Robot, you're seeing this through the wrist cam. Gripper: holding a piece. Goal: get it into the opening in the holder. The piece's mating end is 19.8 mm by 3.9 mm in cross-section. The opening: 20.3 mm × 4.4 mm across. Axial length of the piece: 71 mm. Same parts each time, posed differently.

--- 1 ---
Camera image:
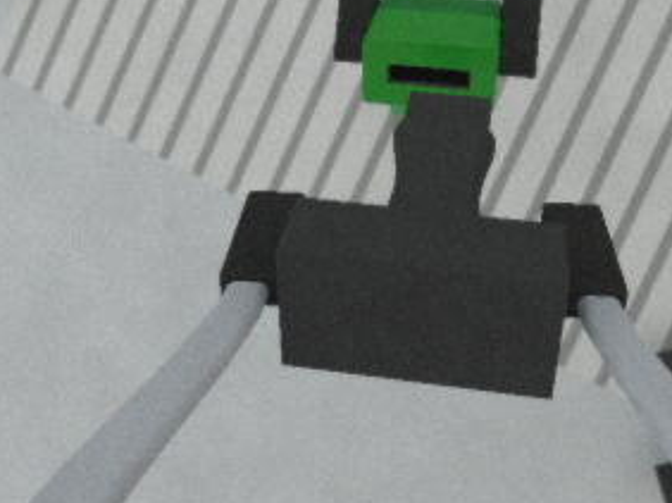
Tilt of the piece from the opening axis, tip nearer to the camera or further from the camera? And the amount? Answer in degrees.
0°

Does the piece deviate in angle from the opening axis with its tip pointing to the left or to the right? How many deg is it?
0°

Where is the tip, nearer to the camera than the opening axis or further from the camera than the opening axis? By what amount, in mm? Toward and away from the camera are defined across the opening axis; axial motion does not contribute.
Nearer, 2 mm
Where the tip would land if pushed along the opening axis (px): (454, 76)
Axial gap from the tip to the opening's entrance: 13 mm

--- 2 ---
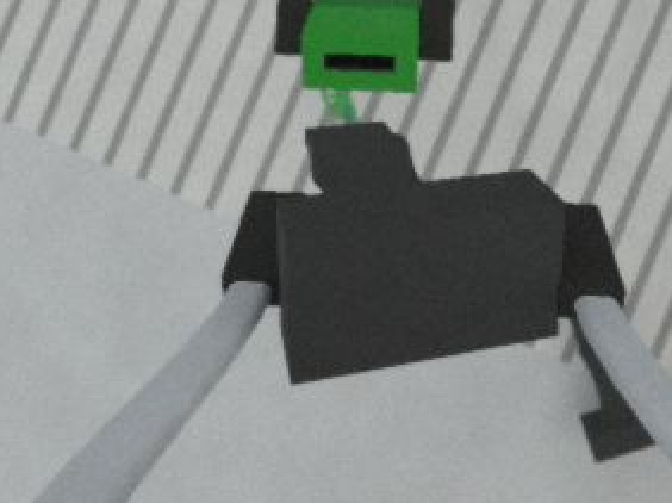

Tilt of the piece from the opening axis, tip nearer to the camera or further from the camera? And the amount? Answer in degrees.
Further, 14°

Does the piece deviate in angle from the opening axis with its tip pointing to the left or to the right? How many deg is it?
Left, 15°

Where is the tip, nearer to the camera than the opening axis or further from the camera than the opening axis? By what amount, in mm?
Nearer, 3 mm
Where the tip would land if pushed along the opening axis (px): (359, 54)
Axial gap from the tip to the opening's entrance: 43 mm

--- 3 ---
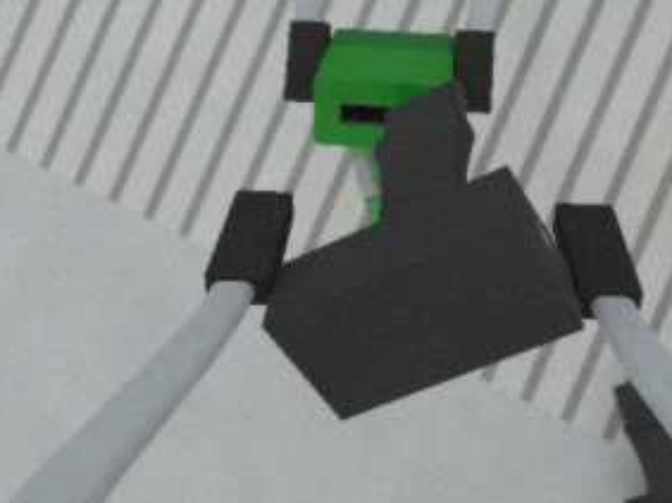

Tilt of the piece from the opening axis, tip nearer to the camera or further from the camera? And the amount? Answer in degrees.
Nearer, 2°

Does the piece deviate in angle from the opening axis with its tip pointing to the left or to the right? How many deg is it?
Left, 3°

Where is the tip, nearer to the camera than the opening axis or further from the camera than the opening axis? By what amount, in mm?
Nearer, 9 mm
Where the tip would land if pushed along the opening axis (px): (425, 91)
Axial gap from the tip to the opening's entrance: 4 mm

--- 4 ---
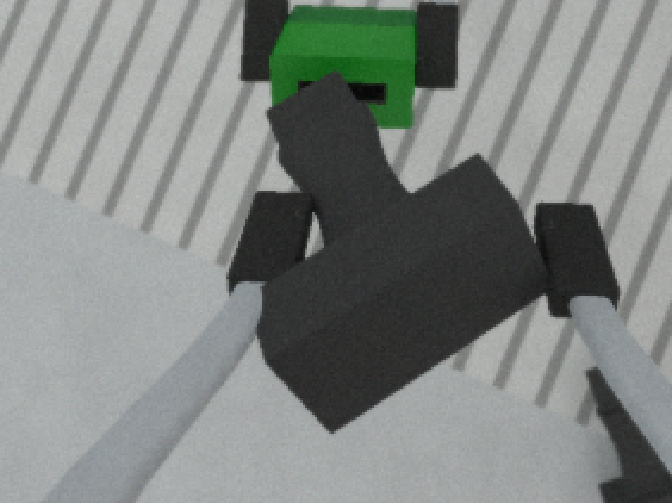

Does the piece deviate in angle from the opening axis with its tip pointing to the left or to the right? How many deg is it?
Left, 24°
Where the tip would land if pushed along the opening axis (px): (306, 87)
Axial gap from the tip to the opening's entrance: 4 mm

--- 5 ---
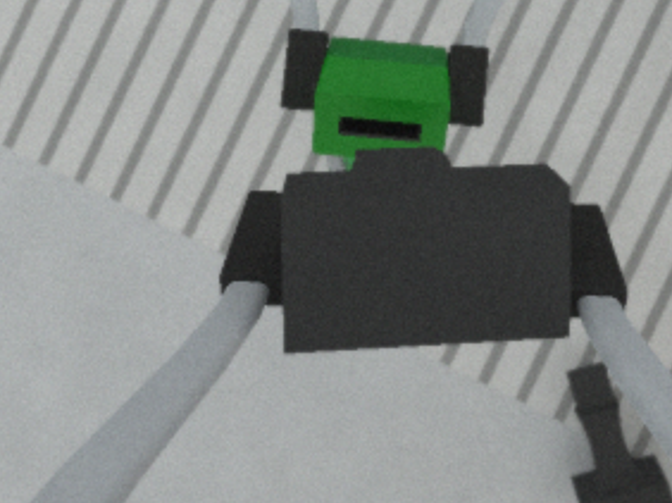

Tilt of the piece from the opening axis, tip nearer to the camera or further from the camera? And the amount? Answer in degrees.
Further, 21°

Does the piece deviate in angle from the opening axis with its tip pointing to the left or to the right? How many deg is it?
Left, 5°

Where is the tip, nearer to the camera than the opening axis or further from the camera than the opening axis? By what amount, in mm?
0 mm
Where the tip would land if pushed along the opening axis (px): (396, 132)
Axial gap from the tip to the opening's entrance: 10 mm
